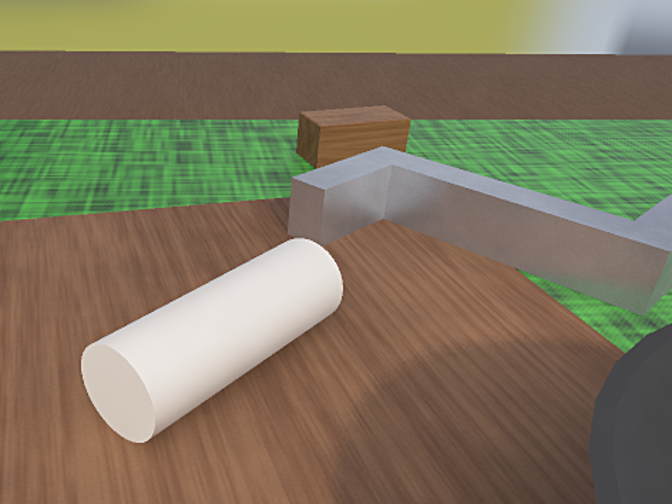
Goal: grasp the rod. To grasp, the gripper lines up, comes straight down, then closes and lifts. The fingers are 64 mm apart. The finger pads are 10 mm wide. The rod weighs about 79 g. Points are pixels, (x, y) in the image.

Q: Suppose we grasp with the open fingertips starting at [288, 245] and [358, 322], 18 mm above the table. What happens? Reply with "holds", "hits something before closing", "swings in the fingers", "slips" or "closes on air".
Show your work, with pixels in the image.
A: Way in: clear.
The fingers overlap it by 16 mm from their tips.
They meet a corner or a slope.
That's too steep for friction to hold.
Answer: slips
